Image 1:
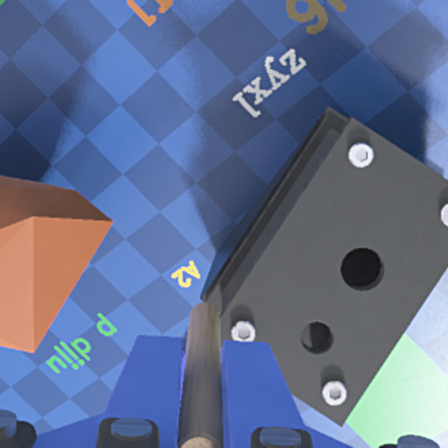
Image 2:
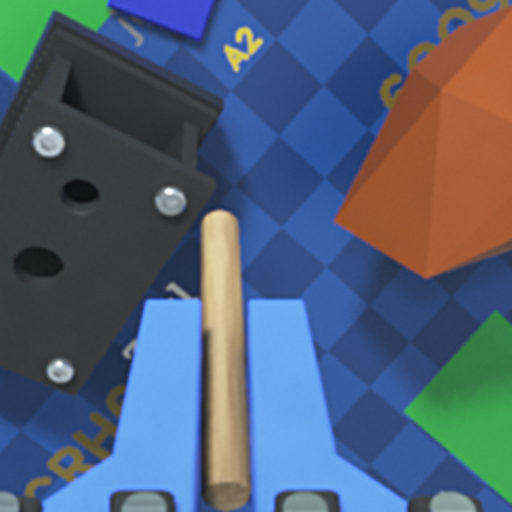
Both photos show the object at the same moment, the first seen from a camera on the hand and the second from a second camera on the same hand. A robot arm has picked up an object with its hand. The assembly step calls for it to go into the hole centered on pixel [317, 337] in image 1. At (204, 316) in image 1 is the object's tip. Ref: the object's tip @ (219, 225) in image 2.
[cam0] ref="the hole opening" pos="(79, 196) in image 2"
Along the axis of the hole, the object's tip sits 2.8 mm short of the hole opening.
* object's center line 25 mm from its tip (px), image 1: (203, 361)
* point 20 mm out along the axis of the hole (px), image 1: (334, 375)
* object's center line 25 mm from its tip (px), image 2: (222, 319)
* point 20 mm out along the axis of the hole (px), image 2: (64, 266)
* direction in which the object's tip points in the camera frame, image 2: [-0.02, -0.60, 0.80]
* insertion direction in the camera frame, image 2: [0.00, -0.59, 0.81]
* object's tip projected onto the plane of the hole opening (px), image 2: (220, 216)
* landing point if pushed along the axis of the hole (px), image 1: (204, 312)
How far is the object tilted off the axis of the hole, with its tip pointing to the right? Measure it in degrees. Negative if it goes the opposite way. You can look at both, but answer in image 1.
1
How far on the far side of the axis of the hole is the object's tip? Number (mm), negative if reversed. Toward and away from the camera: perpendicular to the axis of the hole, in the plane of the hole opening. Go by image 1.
-10.4
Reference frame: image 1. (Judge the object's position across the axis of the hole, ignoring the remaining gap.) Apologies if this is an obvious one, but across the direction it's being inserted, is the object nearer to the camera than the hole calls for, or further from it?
nearer
